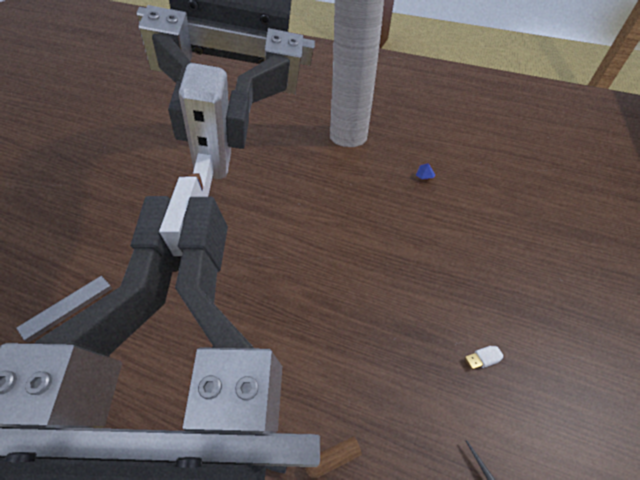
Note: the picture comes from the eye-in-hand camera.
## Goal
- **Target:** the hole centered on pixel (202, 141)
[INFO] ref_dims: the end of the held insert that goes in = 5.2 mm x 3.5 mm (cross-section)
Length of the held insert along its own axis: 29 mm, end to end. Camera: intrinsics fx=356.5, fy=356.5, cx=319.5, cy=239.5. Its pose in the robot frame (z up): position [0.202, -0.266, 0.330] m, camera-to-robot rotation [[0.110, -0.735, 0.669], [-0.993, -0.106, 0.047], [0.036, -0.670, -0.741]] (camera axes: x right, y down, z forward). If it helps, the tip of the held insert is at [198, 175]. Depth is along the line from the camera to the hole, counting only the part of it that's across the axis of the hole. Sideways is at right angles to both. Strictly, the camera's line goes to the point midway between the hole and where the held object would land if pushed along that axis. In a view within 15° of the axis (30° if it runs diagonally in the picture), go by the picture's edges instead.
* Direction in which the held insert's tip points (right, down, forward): [0.01, -0.79, 0.61]

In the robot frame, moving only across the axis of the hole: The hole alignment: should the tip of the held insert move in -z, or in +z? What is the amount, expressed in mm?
-z, 13.8 mm
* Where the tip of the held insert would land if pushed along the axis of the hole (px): [212, 115]

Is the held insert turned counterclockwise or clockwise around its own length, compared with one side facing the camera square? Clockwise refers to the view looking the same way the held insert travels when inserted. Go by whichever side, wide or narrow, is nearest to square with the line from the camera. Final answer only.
Counterclockwise

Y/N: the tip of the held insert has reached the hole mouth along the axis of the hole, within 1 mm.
No

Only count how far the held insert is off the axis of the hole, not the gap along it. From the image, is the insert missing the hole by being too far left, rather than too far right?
No

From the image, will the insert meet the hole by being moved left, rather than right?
Yes

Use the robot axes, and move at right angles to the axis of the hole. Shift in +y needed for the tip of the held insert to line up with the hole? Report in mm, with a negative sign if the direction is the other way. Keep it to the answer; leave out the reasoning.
+7.5

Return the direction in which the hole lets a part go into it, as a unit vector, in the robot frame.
[0.97, 0.09, 0.24]

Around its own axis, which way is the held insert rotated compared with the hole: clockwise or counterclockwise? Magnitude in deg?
Unclear from this view: somewhere between 0° and 28° counterclockwise. A closer look or another angle would help.

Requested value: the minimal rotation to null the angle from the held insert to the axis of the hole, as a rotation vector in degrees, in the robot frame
[1, -10, 0]

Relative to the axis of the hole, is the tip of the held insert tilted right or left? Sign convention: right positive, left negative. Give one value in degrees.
+3

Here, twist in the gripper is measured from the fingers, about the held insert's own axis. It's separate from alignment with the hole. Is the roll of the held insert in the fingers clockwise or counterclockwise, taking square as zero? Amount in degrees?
Can't tell exactly from this view: probably between 15° clockwise and 14° counterclockwise. I'd look again from closer, or from another side.
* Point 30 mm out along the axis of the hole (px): [188, 202]

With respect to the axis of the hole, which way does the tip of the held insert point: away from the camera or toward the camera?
Away
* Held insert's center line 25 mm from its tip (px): [179, 233]
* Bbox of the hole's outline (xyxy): [197, 136, 207, 146]

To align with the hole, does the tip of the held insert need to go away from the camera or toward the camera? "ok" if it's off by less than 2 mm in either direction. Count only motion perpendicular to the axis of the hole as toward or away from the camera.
Away

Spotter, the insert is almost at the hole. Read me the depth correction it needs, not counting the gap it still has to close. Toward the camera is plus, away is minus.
-15.9 mm
